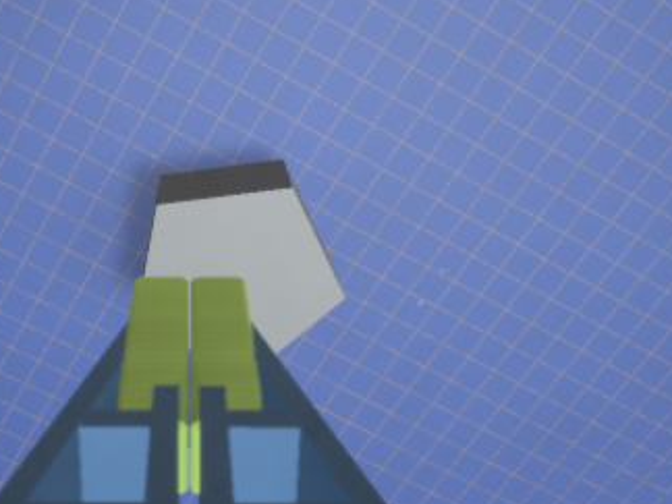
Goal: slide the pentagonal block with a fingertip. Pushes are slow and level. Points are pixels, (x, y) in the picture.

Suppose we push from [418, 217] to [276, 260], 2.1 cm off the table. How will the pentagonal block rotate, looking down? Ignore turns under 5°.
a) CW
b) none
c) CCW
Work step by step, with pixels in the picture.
In the picture, it goes mostly left.
The center of mass is at [233, 261]. Projected to the push's height, it's at [234, 270].
The push's line passes through the center of mass.
Pushing left, through the center of mass, slides it with almost no turn.
Answer: b
